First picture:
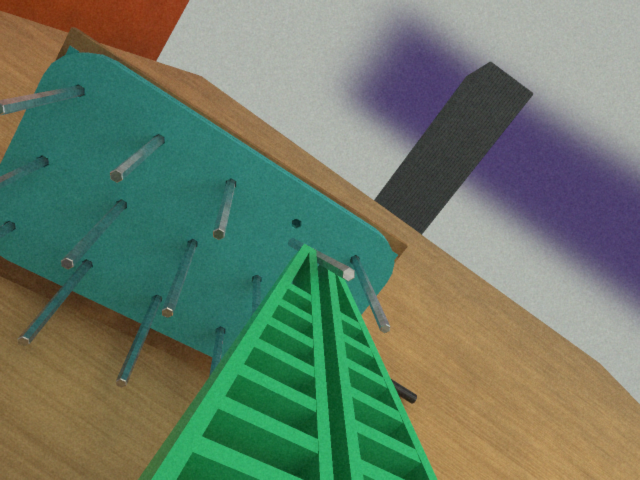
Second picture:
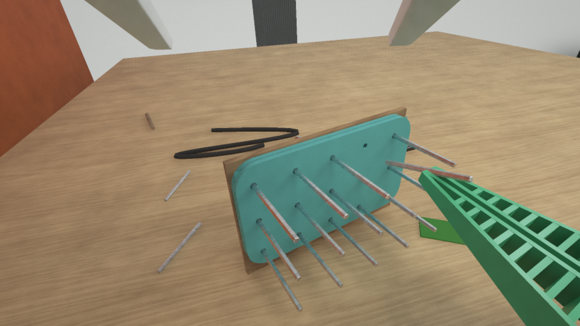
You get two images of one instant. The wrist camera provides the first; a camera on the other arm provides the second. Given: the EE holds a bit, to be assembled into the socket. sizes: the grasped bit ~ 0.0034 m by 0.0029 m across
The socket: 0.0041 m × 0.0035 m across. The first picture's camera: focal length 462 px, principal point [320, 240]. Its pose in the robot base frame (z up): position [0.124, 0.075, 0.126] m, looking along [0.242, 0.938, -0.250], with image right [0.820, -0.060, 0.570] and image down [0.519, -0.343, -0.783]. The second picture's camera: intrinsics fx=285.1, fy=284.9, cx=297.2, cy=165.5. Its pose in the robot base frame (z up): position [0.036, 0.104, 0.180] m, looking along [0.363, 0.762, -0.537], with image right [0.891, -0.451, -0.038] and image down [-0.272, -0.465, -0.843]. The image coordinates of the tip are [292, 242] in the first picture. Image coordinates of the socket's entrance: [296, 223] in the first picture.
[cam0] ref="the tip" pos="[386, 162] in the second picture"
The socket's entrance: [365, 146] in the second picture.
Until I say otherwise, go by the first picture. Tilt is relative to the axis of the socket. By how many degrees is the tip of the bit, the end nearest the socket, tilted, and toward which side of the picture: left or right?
12° to the left

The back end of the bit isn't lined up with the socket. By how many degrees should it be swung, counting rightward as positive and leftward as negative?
-12°
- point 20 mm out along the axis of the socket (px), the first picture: [299, 244]

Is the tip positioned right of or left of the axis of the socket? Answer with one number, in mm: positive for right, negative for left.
-2

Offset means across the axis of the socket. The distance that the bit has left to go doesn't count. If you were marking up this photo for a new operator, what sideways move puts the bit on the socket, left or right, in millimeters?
Right, 2 mm

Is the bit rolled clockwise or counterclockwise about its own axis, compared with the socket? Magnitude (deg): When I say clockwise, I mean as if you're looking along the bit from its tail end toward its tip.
Hard to tell from this view: probably between 25° clockwise and 3° counterclockwise. A closer look or another angle would help.
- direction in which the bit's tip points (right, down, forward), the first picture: [-0.29, -0.12, 0.95]
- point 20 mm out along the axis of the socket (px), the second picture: [385, 158]
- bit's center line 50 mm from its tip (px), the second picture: [463, 177]
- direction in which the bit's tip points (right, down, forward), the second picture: [-0.48, -0.17, 0.86]
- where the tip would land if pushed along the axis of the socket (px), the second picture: [361, 147]
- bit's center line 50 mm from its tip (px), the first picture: [342, 270]
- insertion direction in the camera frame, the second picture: [-0.51, -0.45, 0.74]

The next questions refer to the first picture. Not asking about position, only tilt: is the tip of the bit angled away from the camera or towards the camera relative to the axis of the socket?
away

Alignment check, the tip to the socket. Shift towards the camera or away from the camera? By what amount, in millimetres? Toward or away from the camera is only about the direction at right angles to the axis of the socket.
away, 3 mm

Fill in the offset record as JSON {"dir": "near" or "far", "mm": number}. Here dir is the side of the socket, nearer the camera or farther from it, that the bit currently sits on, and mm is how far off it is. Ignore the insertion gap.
{"dir": "near", "mm": 3}
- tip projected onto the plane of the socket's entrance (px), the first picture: [288, 218]
